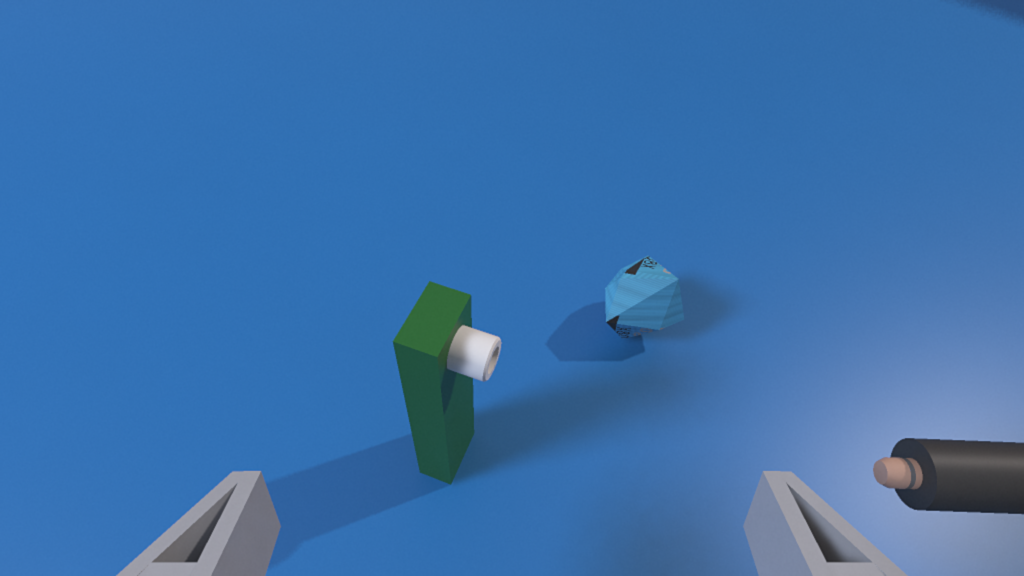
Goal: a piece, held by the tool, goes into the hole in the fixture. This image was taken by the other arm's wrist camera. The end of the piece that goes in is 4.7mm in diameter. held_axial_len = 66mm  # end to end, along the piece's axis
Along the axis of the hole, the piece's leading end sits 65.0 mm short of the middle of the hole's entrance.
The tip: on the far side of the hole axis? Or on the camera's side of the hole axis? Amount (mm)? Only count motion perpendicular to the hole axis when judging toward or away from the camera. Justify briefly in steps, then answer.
Tip at (880, 472), hole at (493, 360)
Gap along the axis ≈ 65.0 mm
Pushed straight in, it lands at (495, 341)
Its miss has a component of 4.4 px towards the camera
Scale that way ≈ 1.04 px/mm
Offset = 4.4 / 1.04 = 4.2 mm
So: 4.2 mm to the camera's side
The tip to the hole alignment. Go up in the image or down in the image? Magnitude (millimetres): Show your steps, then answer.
Tip at (880, 472), hole at (493, 360)
Gap along the axis ≈ 65.0 mm
Pushed straight in, it lands at (495, 341)
Its miss has a component of 18.0 px up in the image
Scale that way ≈ 5.56 px/mm
Offset = 18.0 / 5.56 = 3.2 mm
So: 3.2 mm down
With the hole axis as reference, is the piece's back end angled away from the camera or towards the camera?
Away
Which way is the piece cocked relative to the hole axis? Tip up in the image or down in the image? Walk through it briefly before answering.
Tip at (880, 472)
20 mm back along its center line: (1004, 477)
If it were straight, that would be at (1020, 519)
The difference has a component of 36.8 px up in the image
At about 6.52 px/mm, that's 36.8 / 6.52 = 5.6 mm
Its back end leans asin(5.6 / 20) = 16° that way, so its tip points down in the image
So: Down
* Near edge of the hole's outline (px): (490, 359)
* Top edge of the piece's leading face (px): (880, 460)
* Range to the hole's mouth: 11.2 cm
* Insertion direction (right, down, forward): [-0.93, -0.30, 0.19]
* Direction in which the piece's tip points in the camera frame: [-1.00, -0.05, -0.03]
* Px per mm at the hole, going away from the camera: 1.0
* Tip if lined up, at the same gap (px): (863, 488)
